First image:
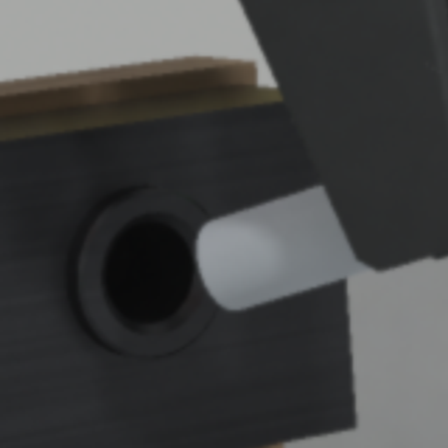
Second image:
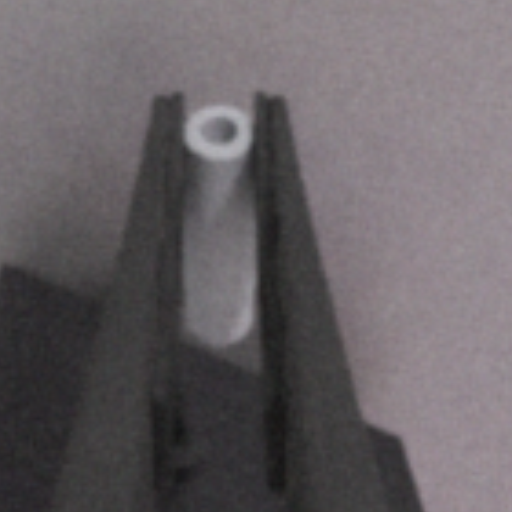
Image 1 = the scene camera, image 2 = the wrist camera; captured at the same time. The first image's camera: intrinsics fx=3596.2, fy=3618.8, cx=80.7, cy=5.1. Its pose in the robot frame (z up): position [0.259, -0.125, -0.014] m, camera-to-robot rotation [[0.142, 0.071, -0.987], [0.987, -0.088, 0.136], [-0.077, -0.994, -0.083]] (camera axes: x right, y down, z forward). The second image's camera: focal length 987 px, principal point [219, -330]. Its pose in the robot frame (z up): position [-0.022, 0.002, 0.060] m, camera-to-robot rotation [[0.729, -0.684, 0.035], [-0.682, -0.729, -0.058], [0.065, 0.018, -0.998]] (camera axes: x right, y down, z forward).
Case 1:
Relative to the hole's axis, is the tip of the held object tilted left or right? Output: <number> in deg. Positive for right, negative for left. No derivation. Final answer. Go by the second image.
19
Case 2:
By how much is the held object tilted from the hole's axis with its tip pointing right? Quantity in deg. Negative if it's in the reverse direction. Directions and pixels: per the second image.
19
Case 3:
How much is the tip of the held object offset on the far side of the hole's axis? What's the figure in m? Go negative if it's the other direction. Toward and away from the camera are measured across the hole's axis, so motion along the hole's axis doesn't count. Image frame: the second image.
-0.0021
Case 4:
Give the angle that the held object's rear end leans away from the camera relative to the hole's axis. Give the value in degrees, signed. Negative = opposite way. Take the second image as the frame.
-25
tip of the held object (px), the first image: [225, 265]
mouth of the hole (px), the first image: [154, 273]
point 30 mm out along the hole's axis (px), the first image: [317, 307]
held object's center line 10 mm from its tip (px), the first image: [310, 238]
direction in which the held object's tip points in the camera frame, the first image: [-0.78, 0.29, 0.56]
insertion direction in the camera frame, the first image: [-0.48, -0.04, 0.88]
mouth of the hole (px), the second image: [154, 406]
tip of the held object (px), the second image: [219, 313]
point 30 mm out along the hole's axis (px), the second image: [253, 203]
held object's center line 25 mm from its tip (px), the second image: [219, 158]
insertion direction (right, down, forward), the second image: [-0.44, 0.90, -0.01]
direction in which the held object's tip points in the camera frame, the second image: [0.00, 0.96, 0.29]
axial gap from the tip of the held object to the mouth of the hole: 0.0163 m
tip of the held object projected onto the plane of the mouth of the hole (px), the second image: [164, 426]
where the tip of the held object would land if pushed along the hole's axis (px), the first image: [140, 249]
